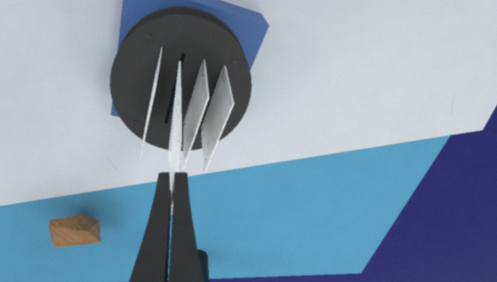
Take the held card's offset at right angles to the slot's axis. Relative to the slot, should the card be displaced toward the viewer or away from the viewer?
Away from the viewer
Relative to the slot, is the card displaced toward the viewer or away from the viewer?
Toward the viewer
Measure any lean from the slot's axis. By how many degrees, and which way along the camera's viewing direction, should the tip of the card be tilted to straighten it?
2° away from the camera
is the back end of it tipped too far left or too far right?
left
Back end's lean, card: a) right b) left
b
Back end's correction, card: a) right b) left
a
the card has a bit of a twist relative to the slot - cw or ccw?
ccw
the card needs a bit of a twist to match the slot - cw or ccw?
cw
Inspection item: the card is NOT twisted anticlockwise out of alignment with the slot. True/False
False
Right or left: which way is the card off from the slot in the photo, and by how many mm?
Right, 5.0 mm
